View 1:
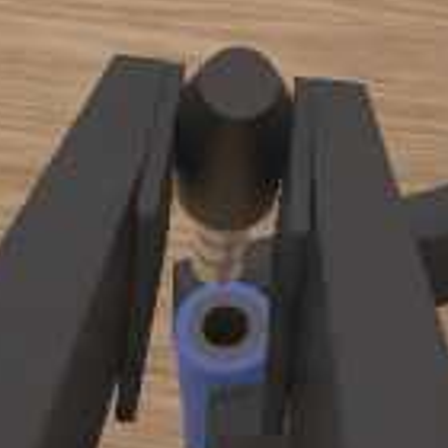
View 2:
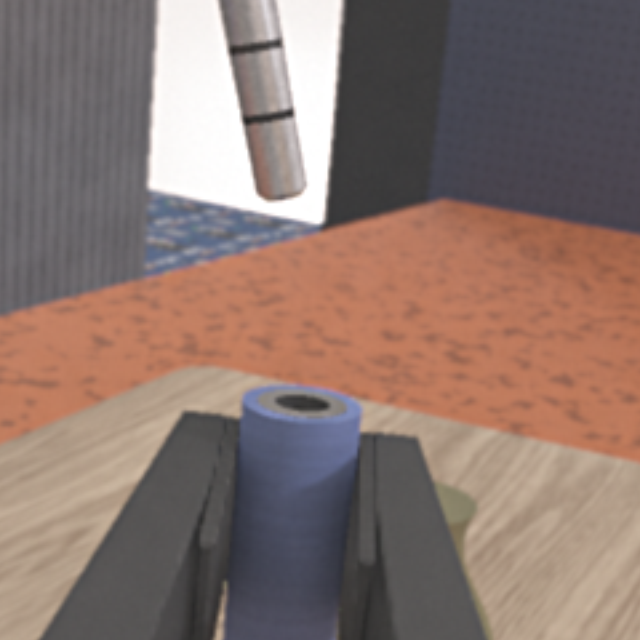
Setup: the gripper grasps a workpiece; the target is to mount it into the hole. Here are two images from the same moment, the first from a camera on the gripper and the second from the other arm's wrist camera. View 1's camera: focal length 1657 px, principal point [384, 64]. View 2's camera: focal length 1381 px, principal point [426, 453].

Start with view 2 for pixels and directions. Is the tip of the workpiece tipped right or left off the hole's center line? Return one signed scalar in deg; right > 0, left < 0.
16

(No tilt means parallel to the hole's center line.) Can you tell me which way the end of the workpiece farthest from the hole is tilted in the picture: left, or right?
Left

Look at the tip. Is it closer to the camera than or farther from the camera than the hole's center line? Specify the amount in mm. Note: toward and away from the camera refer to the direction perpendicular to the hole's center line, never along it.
2 mm farther

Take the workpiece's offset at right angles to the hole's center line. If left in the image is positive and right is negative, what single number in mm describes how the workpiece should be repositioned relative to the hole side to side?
-4 mm

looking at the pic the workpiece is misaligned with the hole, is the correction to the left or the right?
to the right
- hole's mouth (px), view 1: [225, 326]
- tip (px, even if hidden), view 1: [217, 263]
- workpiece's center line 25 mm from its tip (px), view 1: [225, 198]
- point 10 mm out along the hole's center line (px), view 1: [223, 288]
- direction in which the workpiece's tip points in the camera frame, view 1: [-0.13, 0.40, 0.91]
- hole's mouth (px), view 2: [302, 403]
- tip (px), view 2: [283, 199]
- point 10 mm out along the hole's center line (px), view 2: [310, 322]
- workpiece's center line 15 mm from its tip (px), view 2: [258, 64]
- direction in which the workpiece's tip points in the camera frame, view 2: [0.15, 0.93, 0.34]
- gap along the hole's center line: 24 mm
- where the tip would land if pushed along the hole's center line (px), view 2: [265, 396]
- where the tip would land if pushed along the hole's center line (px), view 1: [223, 356]
